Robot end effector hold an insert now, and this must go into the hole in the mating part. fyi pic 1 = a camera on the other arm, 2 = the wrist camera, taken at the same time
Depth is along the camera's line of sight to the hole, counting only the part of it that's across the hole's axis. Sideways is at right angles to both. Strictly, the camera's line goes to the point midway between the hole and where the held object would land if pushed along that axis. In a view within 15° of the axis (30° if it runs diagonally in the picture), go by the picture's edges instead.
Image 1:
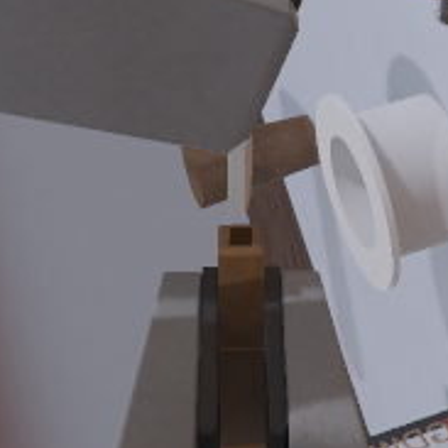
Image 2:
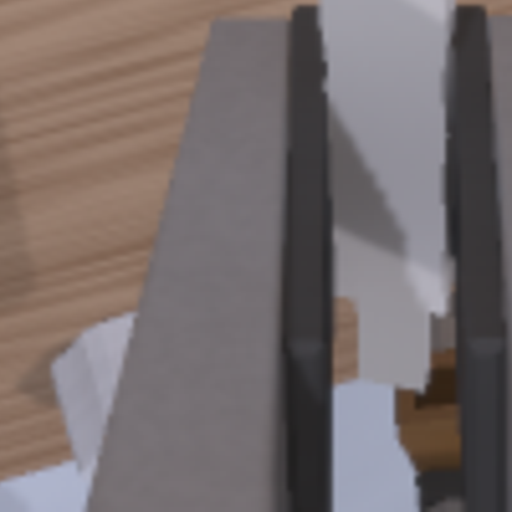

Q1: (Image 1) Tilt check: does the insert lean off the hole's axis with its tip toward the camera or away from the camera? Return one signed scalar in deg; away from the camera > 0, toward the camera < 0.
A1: 13.0
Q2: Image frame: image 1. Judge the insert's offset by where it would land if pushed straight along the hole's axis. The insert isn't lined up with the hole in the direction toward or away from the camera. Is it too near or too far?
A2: Too far
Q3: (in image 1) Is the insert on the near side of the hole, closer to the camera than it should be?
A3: No
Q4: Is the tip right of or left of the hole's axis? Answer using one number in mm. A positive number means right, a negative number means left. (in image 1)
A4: -0.1
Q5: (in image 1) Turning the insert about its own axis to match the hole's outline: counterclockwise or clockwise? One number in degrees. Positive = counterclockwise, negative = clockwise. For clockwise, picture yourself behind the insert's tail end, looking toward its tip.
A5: 11.4
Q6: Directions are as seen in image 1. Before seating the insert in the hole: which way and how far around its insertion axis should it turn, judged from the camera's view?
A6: counterclockwise 11.4°
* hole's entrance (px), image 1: [240, 237]
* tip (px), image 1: [239, 204]
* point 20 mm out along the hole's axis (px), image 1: [239, 57]
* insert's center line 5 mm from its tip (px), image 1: [239, 166]
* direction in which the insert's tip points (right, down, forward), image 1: [0.01, 0.89, 0.47]
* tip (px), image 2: [395, 371]
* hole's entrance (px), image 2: [450, 385]
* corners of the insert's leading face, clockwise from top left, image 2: [365, 350], [430, 362], [425, 392], [359, 381]
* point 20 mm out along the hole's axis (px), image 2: [366, 212]
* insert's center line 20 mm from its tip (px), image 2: [391, 188]
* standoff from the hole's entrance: 2.5 mm
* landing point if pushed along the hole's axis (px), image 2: [405, 391]
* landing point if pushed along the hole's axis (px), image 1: [239, 225]
